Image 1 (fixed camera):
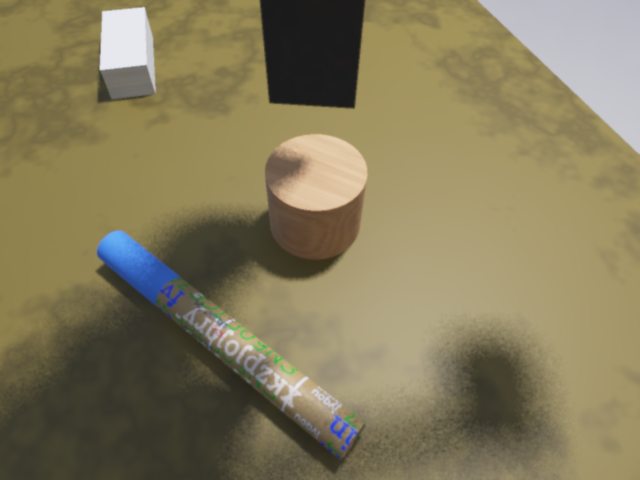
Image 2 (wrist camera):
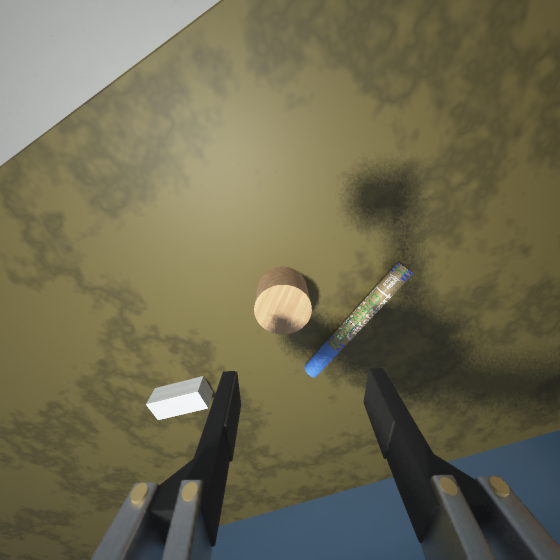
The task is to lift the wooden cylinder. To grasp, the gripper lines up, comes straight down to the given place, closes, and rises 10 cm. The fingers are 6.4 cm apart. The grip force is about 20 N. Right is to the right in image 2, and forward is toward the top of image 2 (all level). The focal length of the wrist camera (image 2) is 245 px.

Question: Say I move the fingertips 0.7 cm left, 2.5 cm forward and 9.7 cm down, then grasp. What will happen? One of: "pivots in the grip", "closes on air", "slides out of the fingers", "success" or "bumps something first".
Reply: slides out of the fingers

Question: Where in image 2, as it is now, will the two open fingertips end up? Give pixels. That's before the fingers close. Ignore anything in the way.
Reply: (246, 270) and (324, 268)
